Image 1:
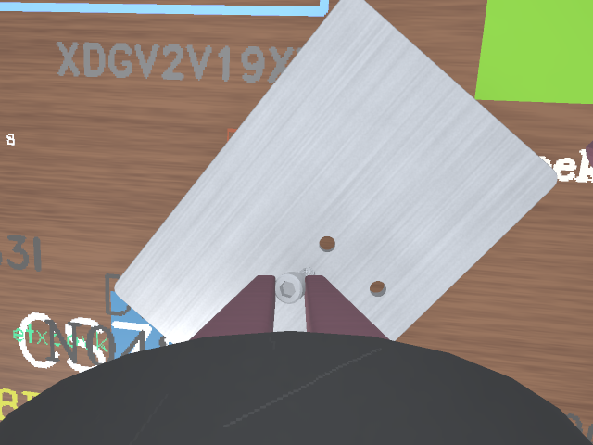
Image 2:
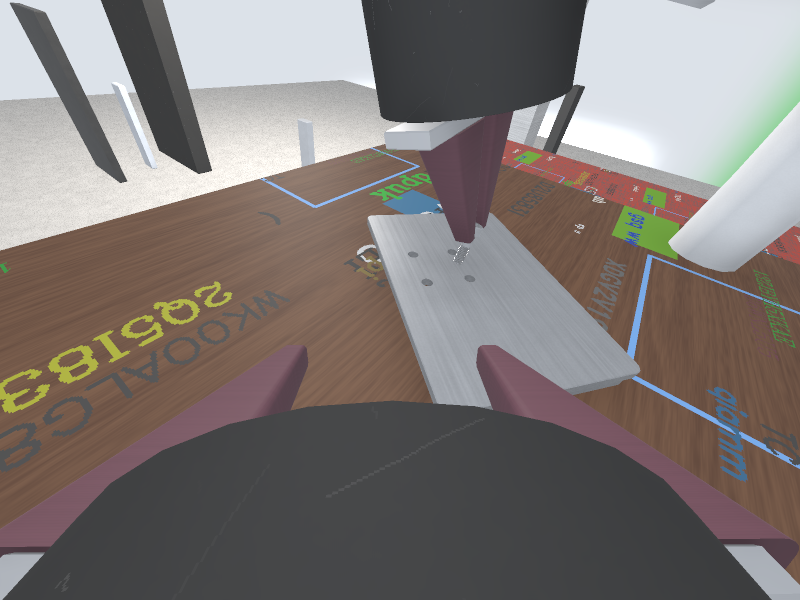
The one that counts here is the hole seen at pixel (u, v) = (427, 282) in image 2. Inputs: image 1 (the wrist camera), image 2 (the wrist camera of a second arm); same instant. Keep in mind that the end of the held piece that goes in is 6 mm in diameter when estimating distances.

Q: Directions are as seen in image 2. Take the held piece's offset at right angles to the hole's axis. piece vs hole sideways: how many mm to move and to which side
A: 14 mm, left
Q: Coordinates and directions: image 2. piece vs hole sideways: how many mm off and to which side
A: 14 mm, right
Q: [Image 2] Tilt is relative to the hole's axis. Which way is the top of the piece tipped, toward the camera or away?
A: away
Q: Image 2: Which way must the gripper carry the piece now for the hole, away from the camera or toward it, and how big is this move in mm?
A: Toward the camera, 23 mm.
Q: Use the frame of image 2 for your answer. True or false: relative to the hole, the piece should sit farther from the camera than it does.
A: False
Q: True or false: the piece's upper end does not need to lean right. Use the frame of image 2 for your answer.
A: true
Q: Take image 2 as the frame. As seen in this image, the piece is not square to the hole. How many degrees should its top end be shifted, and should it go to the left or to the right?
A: 9 degrees, to the left
